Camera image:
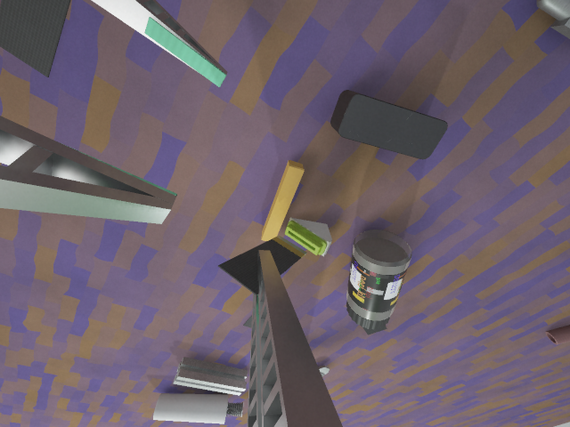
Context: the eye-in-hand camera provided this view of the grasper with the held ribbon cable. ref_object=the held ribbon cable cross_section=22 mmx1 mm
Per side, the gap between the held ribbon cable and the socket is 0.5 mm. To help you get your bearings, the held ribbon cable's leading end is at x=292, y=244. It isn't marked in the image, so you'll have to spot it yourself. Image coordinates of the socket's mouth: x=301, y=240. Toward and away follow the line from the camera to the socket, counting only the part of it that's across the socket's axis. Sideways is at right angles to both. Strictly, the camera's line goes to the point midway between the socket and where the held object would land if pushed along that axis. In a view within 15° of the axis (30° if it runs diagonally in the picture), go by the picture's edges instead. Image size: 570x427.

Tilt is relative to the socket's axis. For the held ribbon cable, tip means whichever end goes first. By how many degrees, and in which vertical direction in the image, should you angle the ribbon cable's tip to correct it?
1.6° up
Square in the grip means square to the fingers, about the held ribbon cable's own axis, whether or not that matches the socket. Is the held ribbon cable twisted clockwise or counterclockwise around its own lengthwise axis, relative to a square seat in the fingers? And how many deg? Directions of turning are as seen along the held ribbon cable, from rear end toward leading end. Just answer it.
0.1° clockwise
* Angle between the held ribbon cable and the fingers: 43.5°
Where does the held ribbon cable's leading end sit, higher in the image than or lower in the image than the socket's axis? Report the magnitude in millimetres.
1 mm higher
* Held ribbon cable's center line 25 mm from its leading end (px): x=273, y=256
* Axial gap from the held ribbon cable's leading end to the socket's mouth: 12 mm
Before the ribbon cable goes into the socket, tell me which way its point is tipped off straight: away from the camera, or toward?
Away
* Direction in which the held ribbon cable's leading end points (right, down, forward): [0.44, -0.12, 0.89]
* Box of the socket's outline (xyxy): [287, 230, 315, 250]
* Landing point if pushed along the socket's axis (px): x=302, y=237
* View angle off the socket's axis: 42.0°
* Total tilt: 15.3°
